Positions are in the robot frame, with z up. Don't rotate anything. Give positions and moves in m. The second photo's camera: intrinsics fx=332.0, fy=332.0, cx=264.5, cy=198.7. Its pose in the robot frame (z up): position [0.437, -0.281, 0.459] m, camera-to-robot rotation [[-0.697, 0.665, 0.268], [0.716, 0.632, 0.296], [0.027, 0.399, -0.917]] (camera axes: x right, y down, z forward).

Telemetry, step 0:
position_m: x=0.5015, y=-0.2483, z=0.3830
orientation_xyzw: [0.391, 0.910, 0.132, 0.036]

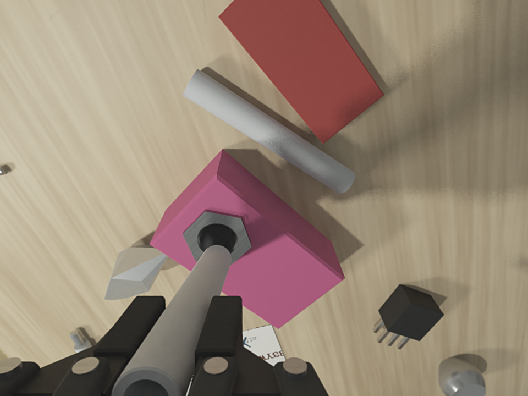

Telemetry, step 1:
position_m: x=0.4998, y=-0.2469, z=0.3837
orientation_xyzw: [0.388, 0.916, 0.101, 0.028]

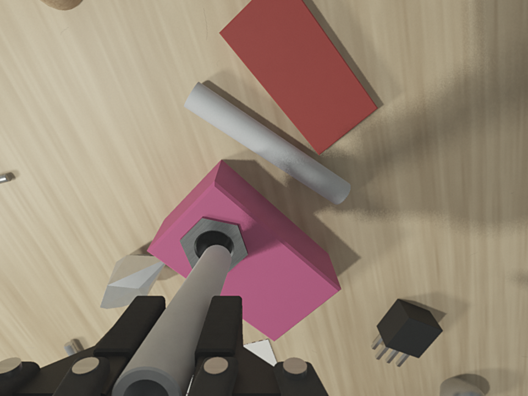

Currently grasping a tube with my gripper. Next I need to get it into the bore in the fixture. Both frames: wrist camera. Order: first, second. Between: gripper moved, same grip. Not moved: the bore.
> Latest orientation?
[0.388, 0.916, 0.101, 0.028]

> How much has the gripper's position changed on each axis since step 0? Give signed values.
x=-0.0017, y=0.0014, z=0.0007

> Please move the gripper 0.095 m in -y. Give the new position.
x=0.4998, y=-0.3419, z=0.3837
